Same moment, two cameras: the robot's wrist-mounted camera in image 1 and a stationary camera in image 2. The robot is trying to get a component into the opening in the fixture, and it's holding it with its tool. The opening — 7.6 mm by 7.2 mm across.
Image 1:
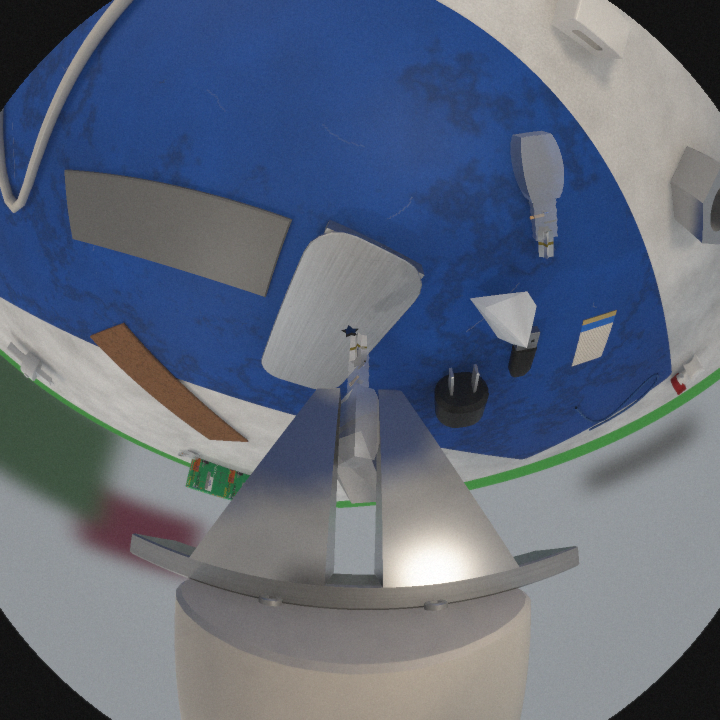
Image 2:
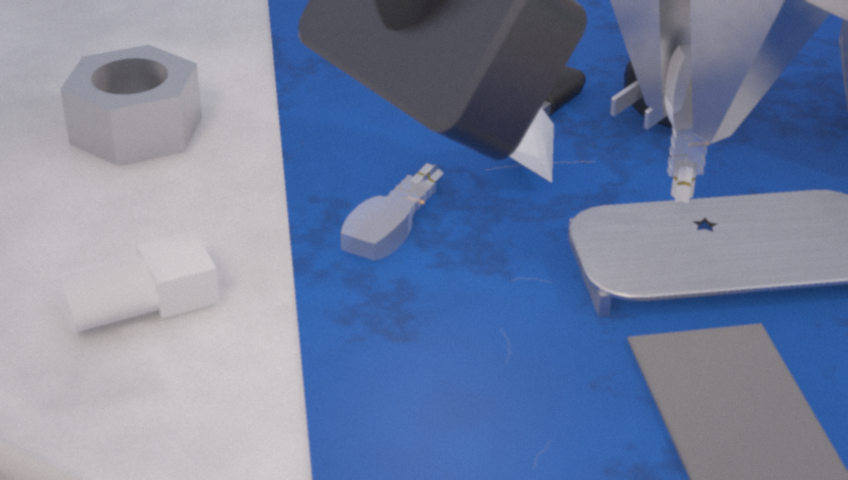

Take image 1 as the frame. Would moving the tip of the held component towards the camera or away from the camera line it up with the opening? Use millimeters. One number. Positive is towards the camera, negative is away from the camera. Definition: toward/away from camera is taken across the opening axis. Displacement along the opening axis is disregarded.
-7
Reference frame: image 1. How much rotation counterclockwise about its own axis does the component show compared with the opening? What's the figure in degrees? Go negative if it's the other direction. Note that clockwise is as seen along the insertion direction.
0
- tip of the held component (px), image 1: (359, 337)
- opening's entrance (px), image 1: (350, 331)
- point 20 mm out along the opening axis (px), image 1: (347, 370)
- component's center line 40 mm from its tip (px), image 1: (355, 440)
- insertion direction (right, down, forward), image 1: [0.02, -0.79, 0.61]
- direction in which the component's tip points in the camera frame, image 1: [0.02, -0.79, 0.61]
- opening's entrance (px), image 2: (705, 224)
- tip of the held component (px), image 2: (681, 197)
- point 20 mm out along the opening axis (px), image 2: (714, 165)
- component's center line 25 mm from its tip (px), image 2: (692, 121)
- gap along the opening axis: 10 mm
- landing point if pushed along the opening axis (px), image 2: (677, 226)
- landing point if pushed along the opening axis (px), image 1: (359, 319)
